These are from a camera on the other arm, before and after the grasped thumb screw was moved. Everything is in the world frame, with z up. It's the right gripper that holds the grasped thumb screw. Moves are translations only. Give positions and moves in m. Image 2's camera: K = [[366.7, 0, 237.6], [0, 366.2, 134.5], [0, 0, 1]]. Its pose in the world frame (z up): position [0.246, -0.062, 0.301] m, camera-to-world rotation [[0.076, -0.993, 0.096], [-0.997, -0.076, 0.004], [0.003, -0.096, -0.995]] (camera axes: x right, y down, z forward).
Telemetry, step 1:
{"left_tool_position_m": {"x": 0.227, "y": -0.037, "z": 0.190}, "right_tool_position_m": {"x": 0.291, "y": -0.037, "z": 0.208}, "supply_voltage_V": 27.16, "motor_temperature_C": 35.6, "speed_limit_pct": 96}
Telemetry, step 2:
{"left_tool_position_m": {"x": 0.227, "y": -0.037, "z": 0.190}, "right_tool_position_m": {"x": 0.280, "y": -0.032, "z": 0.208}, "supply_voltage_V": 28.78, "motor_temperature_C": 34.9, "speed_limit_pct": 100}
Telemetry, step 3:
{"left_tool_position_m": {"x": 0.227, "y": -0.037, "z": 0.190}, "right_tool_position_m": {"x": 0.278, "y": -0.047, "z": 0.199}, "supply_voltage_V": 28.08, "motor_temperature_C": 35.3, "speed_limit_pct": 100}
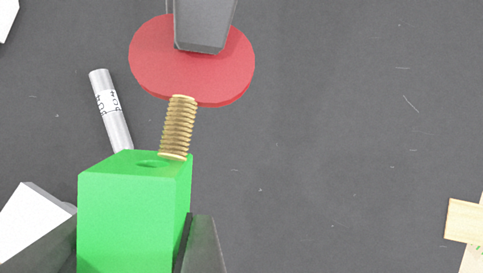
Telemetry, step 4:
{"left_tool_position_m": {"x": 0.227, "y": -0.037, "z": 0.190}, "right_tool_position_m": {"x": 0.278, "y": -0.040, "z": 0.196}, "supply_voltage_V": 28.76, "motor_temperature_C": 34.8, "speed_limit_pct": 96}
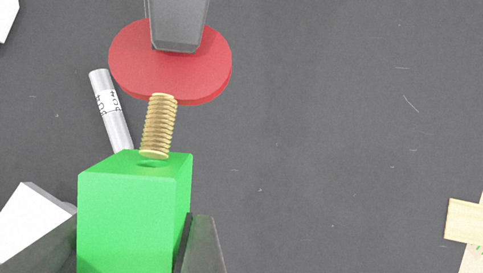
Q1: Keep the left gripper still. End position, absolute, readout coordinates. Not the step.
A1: {"x": 0.227, "y": -0.037, "z": 0.190}
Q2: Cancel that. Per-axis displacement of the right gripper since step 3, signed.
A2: {"x": 0.000, "y": 0.007, "z": -0.003}
